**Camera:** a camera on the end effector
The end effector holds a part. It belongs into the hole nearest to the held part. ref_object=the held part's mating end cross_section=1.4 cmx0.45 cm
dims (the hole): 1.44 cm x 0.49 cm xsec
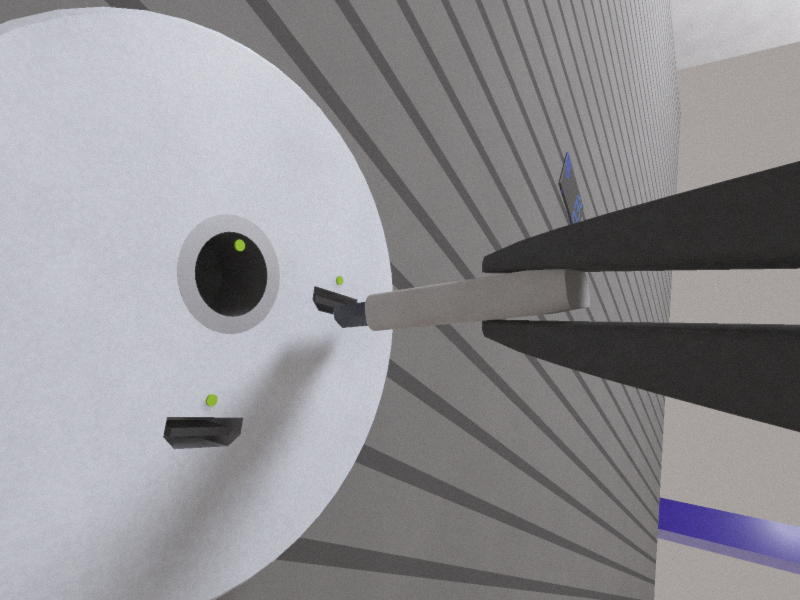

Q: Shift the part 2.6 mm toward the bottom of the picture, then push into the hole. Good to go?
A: No. That move goes the wrong way. Swing the part's rear end 7° toward the bottom of the picture, pivoting on its tip. Roll it 12° clockwise, as seen from its rear end. Move the part 2.6 mm toward the top of the picture. Then slide it straight in.

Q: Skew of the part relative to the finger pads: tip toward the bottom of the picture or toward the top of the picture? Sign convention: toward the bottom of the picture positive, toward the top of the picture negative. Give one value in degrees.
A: 7

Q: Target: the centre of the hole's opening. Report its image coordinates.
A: (335, 303)

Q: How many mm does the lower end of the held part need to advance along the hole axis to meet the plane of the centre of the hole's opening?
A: 5.9 mm

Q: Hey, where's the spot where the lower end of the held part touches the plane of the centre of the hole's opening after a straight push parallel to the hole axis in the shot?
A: (334, 315)
